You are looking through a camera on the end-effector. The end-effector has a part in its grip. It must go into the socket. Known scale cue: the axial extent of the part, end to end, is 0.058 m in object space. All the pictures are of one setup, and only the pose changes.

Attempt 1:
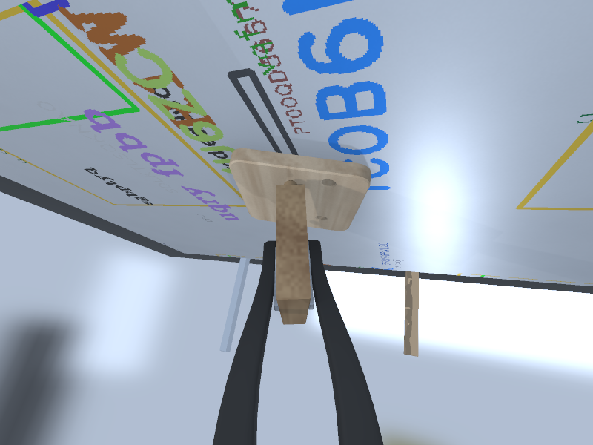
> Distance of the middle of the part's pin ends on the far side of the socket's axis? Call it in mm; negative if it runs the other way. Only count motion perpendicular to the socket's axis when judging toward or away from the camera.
1.1
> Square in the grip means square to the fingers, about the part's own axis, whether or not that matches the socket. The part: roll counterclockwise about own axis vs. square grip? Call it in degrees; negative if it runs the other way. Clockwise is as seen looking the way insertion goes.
0
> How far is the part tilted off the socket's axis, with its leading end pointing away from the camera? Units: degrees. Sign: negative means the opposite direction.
8
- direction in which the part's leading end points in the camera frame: [-0.04, -0.88, 0.46]

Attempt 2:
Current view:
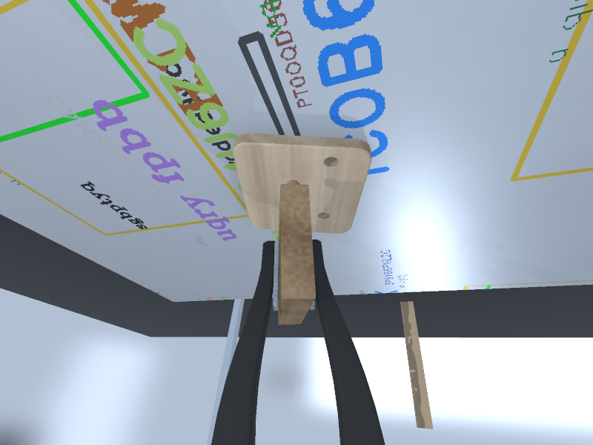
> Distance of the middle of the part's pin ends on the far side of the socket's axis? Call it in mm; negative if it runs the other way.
3.4
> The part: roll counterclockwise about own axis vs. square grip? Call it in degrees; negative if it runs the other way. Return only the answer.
-4
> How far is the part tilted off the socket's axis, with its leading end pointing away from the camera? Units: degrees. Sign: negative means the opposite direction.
-6
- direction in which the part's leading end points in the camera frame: [-0.04, -0.88, 0.46]

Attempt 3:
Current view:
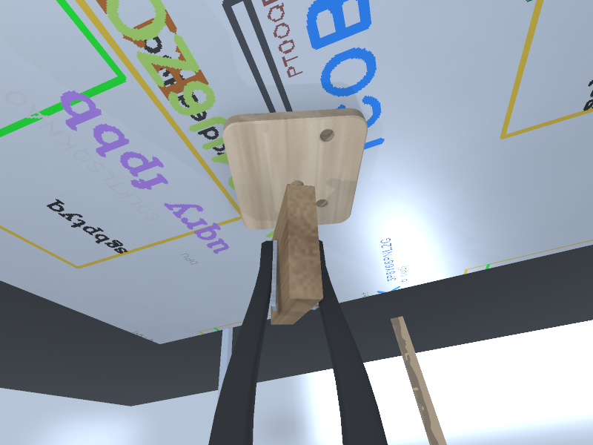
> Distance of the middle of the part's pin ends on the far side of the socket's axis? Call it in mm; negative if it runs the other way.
12.8
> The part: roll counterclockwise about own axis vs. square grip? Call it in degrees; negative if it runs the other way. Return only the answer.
-11
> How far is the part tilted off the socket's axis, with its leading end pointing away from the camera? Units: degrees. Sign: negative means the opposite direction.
-12
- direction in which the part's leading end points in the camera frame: [-0.04, -0.88, 0.46]

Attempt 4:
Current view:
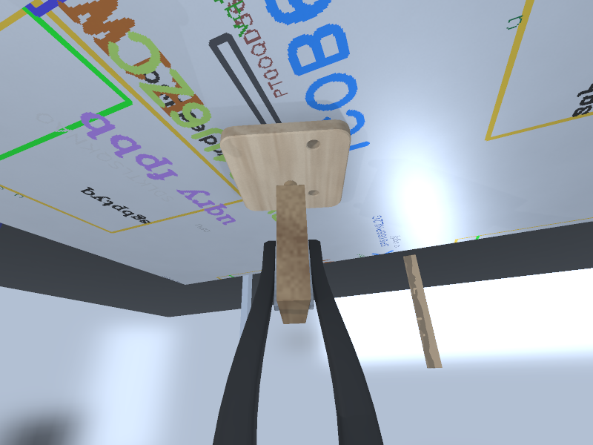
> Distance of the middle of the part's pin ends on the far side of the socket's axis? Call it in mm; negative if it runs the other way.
-0.9
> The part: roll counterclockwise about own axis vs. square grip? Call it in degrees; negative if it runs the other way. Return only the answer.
0
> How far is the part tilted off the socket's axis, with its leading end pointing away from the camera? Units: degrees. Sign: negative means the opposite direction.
0
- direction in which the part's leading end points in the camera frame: [-0.04, -0.89, 0.45]

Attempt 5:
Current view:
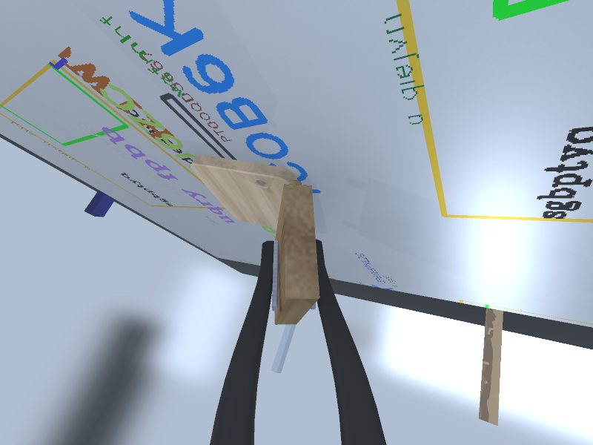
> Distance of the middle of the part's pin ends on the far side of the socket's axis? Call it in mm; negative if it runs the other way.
-25.4
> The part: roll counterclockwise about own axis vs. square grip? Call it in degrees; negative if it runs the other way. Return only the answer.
-7
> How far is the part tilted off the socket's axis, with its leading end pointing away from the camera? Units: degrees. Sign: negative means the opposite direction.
10
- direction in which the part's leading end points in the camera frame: [-0.04, -0.88, 0.46]

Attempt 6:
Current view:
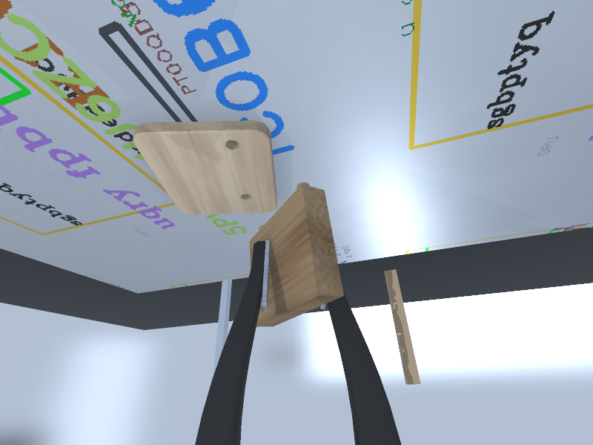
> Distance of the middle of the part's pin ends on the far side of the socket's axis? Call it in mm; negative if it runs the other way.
0.3
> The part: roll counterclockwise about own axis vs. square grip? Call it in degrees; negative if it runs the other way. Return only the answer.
-30
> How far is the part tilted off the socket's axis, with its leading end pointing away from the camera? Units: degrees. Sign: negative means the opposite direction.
0
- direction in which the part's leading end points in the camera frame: [-0.11, -0.87, 0.47]

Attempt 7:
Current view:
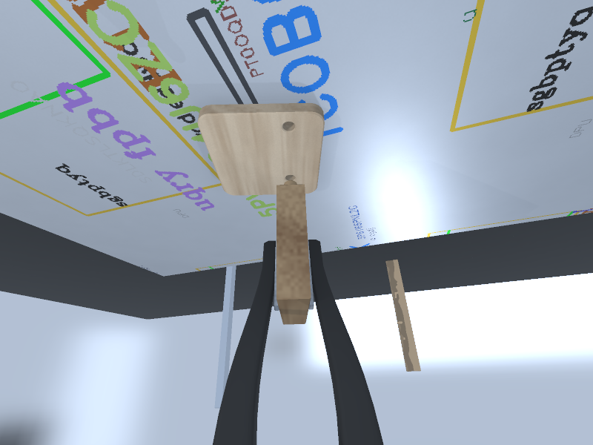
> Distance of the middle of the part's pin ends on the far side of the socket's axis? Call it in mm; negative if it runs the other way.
0.0
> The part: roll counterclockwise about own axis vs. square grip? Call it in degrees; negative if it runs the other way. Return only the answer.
0
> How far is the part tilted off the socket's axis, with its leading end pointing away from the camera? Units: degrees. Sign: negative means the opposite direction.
0
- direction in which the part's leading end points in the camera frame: [-0.04, -0.88, 0.46]

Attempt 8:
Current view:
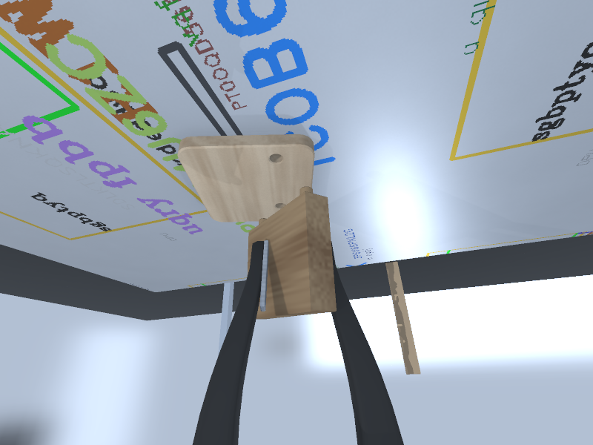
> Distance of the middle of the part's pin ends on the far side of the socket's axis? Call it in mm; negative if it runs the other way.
-2.3
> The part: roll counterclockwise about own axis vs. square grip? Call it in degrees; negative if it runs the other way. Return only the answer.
-32
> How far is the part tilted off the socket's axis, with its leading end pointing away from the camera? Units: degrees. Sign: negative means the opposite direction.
-7
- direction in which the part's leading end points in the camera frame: [-0.03, -0.94, 0.35]
